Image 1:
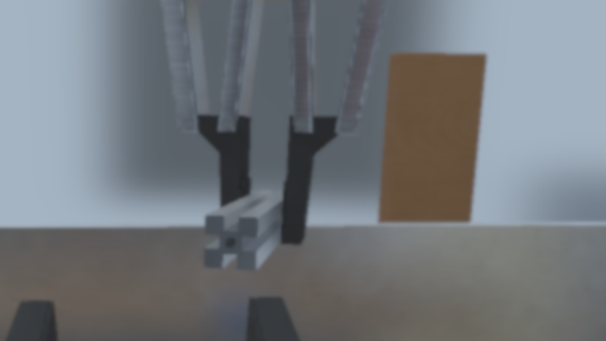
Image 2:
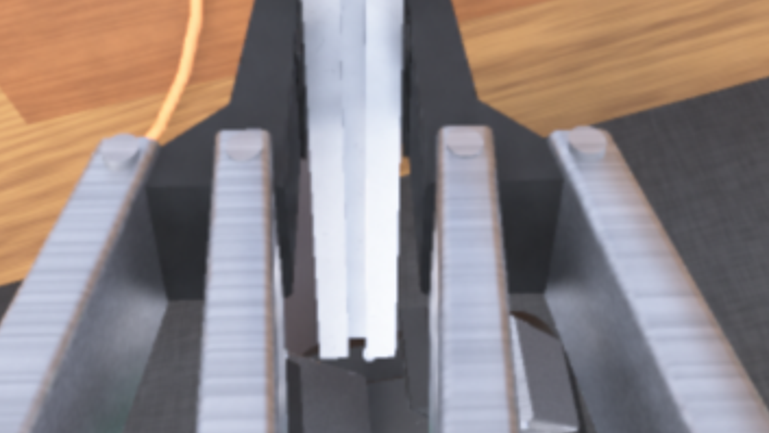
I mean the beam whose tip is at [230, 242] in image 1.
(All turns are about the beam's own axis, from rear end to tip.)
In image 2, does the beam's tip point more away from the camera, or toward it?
away
